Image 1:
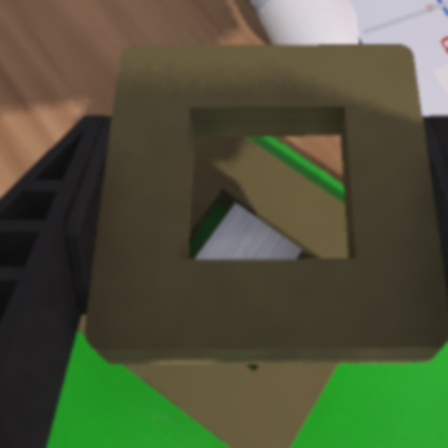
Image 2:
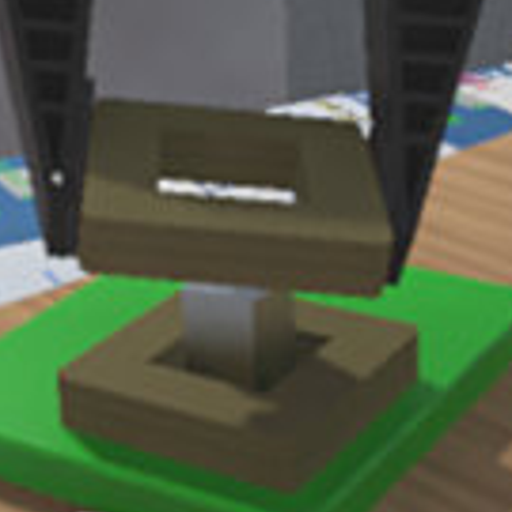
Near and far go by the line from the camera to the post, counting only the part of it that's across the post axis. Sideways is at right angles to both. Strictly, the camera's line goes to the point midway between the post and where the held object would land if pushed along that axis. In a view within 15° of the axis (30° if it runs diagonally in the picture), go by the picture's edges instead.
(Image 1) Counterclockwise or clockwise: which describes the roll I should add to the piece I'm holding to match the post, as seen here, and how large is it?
Clockwise, 34°.
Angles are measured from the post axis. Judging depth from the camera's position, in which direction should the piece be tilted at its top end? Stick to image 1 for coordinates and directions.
Toward the camera's position
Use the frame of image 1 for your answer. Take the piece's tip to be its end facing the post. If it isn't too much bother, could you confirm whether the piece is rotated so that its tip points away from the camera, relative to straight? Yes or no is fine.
No
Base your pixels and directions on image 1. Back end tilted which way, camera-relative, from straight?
Away from the camera.
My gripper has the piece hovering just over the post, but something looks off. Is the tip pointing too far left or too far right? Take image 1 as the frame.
Too far right.
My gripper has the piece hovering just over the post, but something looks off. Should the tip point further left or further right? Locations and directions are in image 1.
Further left.
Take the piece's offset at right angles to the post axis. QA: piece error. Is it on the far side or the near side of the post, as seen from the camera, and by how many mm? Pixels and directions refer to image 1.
Far side, 6.4 mm
